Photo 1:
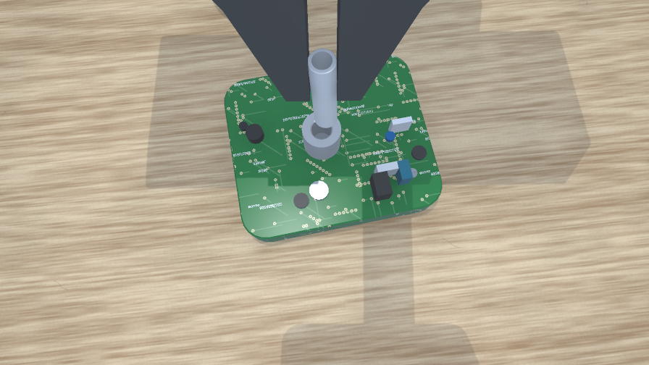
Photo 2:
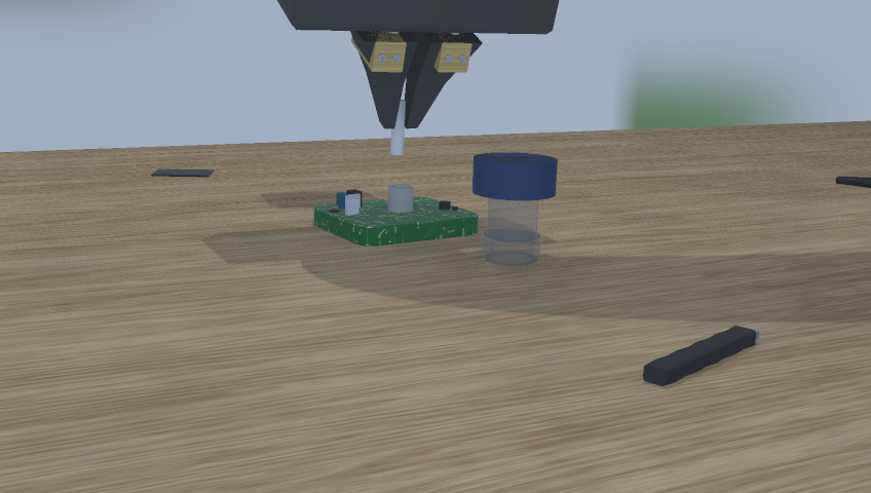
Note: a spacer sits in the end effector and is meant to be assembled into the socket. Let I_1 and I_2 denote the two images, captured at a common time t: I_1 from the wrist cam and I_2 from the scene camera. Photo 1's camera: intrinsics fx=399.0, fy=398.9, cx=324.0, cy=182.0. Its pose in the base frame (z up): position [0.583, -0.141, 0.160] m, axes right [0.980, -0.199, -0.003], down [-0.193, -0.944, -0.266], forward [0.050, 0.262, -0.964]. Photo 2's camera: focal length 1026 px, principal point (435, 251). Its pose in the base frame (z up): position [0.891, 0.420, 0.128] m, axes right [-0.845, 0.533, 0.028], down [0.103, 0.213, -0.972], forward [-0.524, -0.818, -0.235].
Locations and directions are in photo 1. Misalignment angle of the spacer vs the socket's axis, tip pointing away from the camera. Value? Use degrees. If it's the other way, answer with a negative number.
-1.6

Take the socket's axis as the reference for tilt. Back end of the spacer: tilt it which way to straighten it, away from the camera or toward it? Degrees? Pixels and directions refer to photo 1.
Toward the camera, 1.6°

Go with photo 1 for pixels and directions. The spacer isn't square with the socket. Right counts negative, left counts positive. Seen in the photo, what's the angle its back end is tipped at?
1.7°

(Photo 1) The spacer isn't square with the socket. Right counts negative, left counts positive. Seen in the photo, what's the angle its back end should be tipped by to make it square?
-1.7°

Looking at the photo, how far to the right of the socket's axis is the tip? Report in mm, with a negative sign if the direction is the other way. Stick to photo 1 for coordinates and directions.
1.5

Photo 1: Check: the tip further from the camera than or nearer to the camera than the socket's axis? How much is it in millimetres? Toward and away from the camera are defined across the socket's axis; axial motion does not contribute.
nearer, 3.9 mm

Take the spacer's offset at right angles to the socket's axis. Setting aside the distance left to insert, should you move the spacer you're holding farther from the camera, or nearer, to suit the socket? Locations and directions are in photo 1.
Farther
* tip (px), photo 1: (325, 117)
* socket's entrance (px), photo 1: (321, 128)
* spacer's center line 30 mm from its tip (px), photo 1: (322, 63)
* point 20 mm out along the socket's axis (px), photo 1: (320, 104)
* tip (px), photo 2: (396, 154)
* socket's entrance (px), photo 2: (400, 186)
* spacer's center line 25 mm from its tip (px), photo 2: (399, 110)
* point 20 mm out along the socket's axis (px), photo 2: (401, 152)
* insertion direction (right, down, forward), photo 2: [-0.03, 0.97, 0.24]
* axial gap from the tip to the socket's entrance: 18.3 mm
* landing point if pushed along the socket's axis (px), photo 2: (395, 185)
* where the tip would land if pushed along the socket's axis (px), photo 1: (325, 138)

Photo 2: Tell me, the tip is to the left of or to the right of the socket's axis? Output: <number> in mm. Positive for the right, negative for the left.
-2.8

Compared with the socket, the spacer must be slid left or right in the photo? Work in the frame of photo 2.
Right
